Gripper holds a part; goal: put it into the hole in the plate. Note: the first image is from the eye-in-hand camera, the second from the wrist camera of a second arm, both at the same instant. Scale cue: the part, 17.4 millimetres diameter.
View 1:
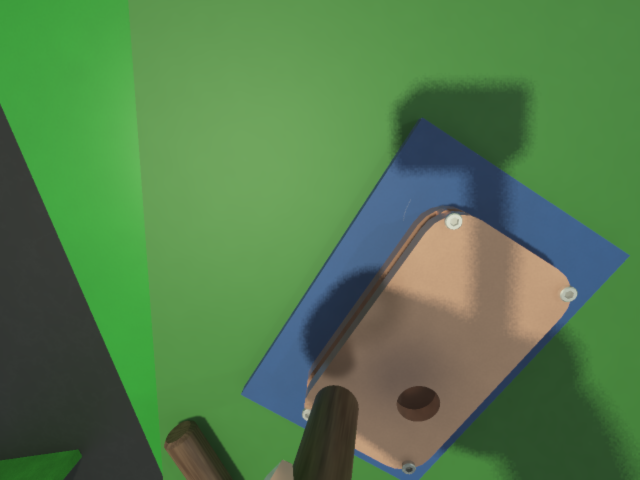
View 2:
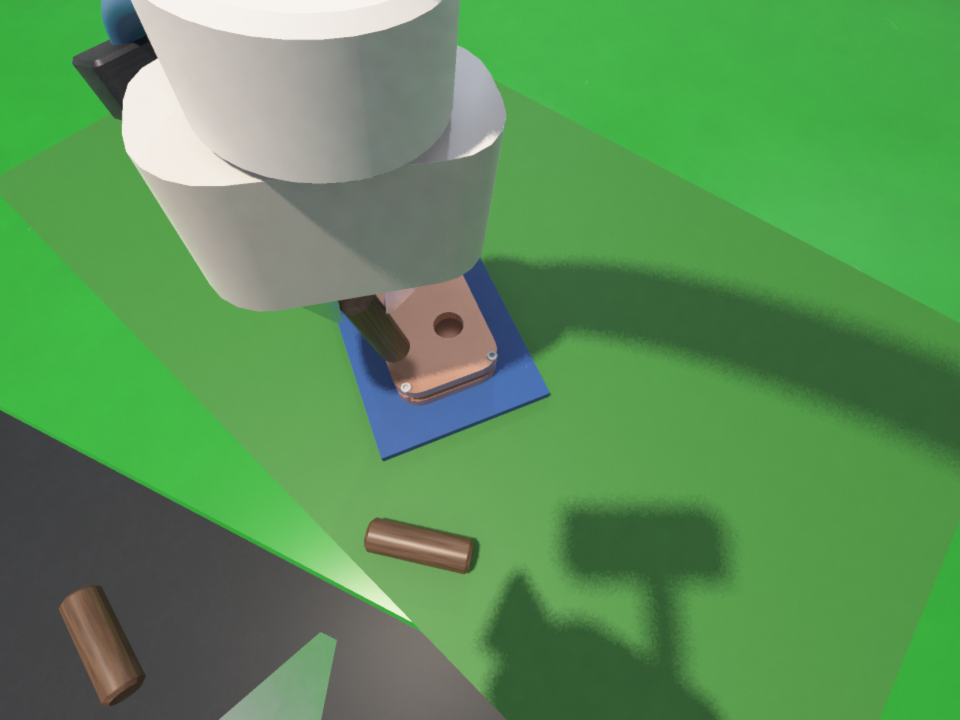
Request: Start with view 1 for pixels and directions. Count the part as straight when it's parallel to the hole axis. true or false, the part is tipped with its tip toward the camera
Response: false
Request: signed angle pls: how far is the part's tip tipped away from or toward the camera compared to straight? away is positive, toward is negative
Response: +10°
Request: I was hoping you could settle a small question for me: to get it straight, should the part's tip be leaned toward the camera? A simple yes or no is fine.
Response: Yes
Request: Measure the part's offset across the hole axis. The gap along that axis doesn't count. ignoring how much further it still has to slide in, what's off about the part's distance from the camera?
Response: it's too close
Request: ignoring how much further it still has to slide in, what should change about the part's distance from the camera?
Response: make it farther
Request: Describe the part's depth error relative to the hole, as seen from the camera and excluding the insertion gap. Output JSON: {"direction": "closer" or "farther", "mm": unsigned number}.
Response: {"direction": "closer", "mm": 14.6}
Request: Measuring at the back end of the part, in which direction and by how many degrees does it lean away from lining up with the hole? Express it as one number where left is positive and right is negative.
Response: +6°
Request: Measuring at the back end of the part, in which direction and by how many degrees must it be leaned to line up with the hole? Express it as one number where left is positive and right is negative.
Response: -6°
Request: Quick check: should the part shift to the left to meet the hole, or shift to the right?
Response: It should shift to the right.
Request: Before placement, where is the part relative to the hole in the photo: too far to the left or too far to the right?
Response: It's too far to the left.
